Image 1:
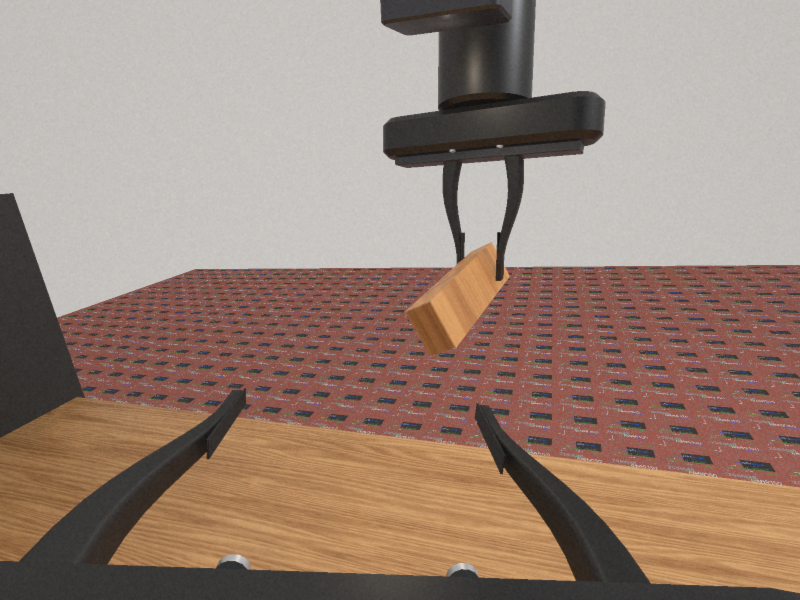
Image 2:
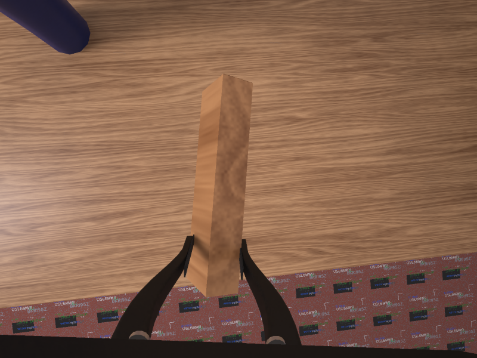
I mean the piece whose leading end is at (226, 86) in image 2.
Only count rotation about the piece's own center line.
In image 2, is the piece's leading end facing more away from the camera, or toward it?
away
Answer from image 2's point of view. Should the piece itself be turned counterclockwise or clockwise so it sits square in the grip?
counterclockwise
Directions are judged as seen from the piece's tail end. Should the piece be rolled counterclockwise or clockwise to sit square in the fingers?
counterclockwise
